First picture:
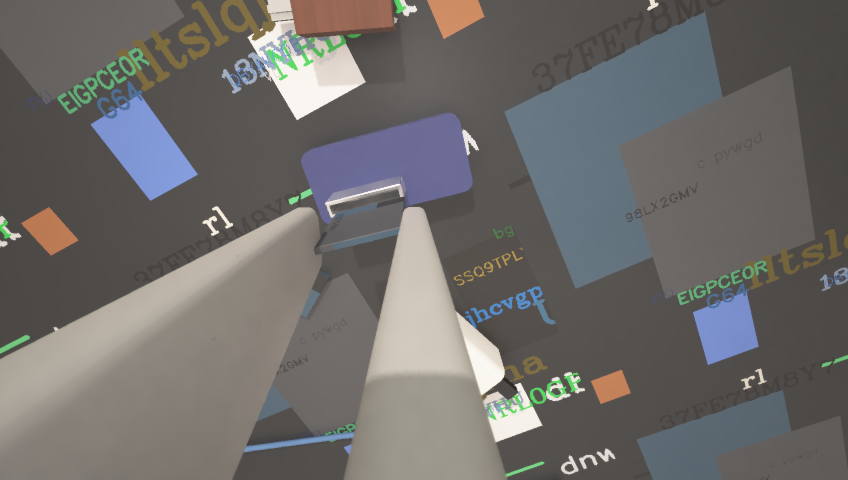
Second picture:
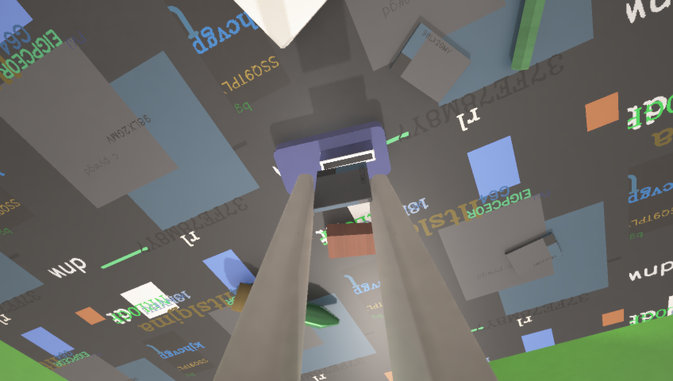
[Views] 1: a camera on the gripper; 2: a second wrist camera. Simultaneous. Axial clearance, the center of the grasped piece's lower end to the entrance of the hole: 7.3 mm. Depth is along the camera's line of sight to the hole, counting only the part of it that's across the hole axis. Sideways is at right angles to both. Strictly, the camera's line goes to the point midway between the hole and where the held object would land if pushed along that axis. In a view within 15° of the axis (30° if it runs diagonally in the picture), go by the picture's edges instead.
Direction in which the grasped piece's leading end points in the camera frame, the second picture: [0.00, -0.53, 0.85]
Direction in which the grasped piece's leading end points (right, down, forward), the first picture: [-0.02, -0.35, 0.94]
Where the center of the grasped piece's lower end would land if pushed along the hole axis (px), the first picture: (373, 201)
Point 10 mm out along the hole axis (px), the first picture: (360, 210)
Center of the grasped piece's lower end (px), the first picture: (370, 207)
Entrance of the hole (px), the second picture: (347, 161)
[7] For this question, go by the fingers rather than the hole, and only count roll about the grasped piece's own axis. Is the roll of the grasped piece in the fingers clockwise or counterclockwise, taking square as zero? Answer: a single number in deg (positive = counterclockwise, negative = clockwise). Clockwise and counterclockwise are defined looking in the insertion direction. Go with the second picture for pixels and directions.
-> +14
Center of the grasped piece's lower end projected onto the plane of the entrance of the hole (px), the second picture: (341, 161)
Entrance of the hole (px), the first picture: (364, 201)
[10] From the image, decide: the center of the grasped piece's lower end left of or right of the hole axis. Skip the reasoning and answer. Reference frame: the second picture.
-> Left
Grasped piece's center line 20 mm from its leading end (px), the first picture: (363, 226)
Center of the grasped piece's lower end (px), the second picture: (341, 167)
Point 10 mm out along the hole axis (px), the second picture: (348, 170)
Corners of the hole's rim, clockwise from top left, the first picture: (329, 205), (397, 188), (400, 197), (332, 214)
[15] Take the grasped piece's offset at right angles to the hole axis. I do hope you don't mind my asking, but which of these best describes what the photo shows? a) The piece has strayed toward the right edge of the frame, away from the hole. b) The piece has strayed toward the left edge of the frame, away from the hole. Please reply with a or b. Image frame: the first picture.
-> a
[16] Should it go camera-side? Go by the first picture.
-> No.
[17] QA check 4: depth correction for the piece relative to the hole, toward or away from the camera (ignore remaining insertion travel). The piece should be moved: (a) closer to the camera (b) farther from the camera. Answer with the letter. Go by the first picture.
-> b
